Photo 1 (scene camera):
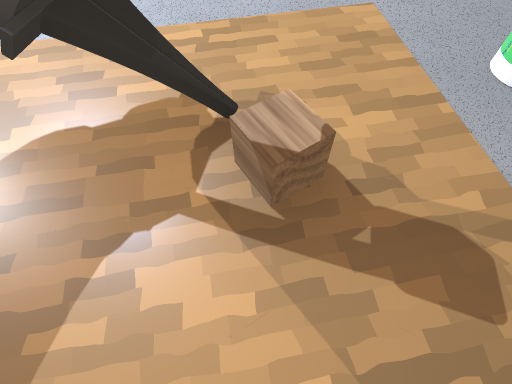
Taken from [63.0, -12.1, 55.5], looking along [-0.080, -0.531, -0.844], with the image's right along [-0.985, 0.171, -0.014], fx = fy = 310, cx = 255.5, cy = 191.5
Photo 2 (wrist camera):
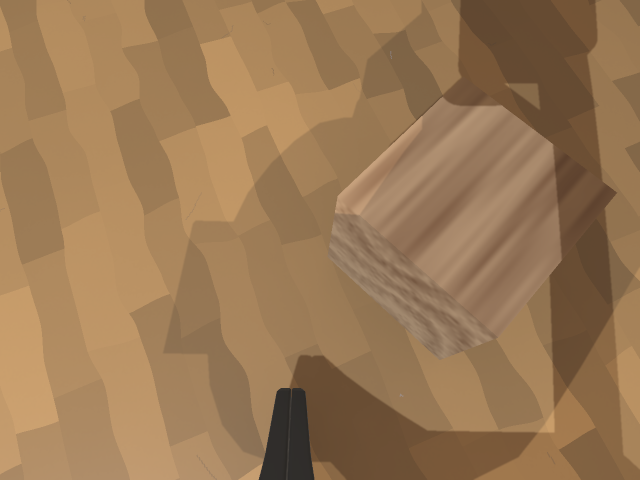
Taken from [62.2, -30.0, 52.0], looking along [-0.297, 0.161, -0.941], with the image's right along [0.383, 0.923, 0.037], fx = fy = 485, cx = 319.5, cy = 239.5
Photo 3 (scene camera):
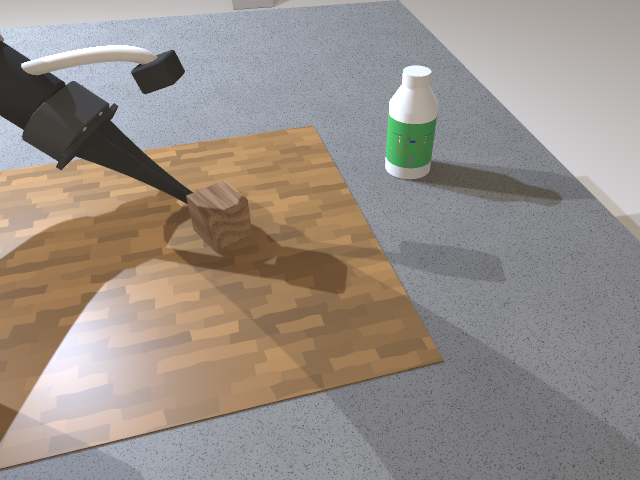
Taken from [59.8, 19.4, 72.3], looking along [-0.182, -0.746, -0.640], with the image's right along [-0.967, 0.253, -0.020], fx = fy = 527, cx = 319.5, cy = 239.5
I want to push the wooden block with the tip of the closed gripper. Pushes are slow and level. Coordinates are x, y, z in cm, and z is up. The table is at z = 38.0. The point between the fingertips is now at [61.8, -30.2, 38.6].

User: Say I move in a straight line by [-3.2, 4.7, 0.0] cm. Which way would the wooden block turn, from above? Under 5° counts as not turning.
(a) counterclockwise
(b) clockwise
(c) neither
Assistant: b
